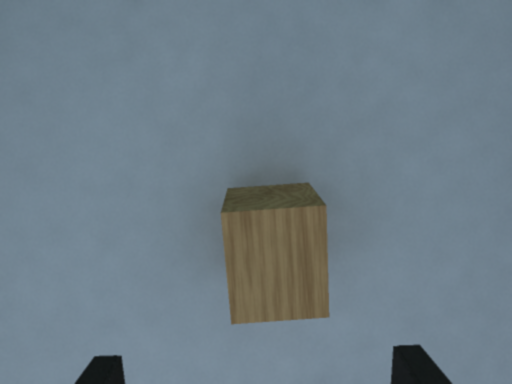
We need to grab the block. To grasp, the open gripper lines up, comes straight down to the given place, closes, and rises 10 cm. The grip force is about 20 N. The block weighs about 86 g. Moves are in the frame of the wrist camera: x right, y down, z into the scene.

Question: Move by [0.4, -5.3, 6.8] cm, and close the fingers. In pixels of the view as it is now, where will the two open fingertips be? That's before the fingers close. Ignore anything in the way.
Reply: [178, 208] and [350, 203]

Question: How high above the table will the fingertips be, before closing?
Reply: 2.8 cm

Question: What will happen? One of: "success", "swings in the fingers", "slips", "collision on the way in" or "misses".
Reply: success

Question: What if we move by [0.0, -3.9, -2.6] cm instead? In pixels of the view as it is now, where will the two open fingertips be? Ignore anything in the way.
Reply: [88, 275] and [428, 263]

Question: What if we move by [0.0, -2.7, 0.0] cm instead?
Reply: [124, 294] and [391, 286]

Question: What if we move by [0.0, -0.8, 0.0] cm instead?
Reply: [124, 349] and [391, 340]

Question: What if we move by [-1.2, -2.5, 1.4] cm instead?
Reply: [105, 290] and [344, 282]

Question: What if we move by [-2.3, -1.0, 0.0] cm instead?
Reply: [57, 343] and [324, 334]

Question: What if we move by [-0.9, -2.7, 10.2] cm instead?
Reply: [169, 248] and [315, 243]

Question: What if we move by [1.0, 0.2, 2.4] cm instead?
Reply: [172, 349] and [394, 341]
